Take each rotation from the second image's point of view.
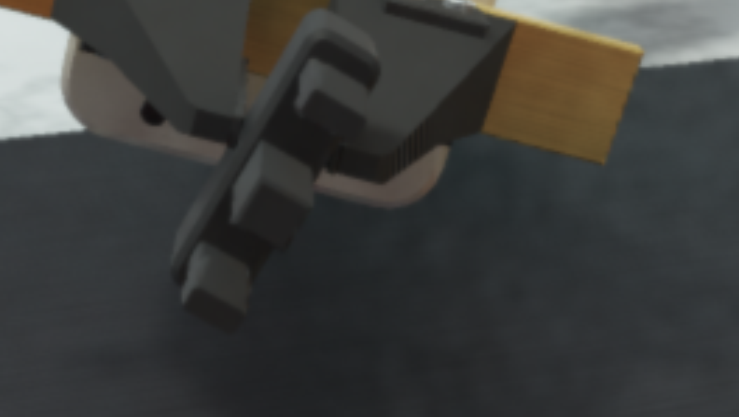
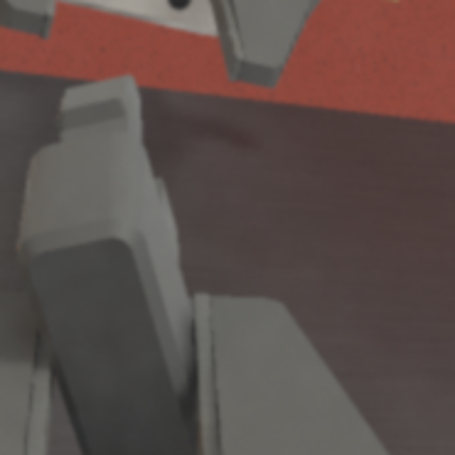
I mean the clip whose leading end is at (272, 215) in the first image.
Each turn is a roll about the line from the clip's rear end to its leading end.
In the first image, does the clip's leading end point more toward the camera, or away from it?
toward
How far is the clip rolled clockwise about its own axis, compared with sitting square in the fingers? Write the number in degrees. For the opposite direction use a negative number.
-15.6
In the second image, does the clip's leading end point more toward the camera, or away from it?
away
